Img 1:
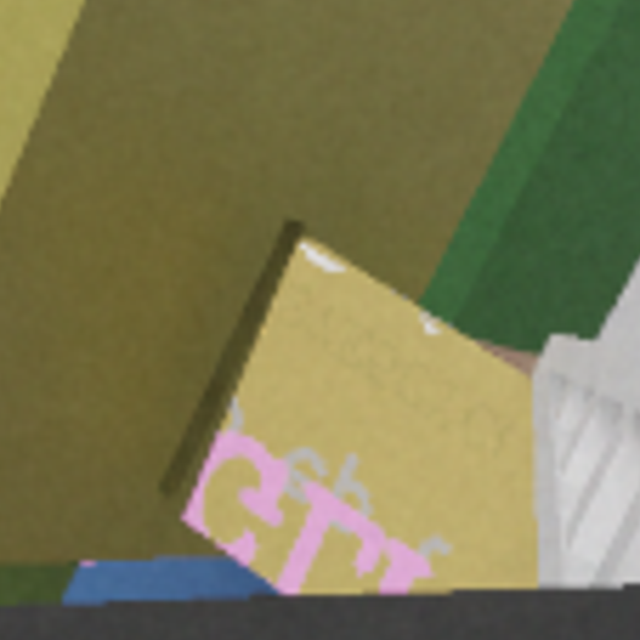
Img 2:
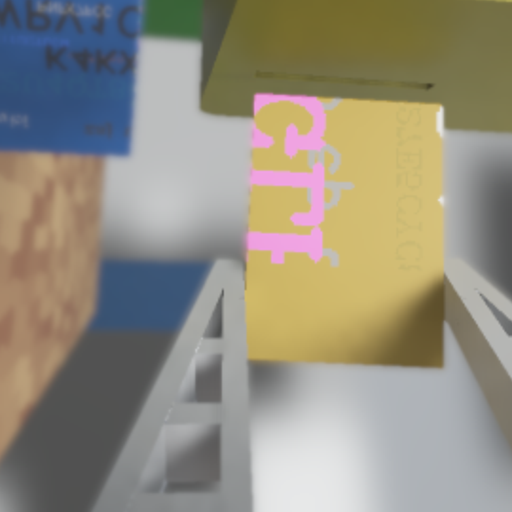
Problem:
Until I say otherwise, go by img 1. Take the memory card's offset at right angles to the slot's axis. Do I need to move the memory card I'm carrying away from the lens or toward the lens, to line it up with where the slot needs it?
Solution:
I need to move it away from the lens.

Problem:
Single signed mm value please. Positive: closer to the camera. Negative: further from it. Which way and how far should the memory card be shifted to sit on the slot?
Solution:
-1.0

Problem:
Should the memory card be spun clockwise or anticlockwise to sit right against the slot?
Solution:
clockwise

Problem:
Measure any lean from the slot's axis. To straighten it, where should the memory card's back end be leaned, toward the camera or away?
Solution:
It should be leaned toward the camera.

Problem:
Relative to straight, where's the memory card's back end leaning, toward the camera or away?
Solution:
It's leaning away from the camera.

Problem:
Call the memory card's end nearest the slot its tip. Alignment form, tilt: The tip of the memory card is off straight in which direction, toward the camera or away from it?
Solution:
The tip is off straight by 6° toward the camera.
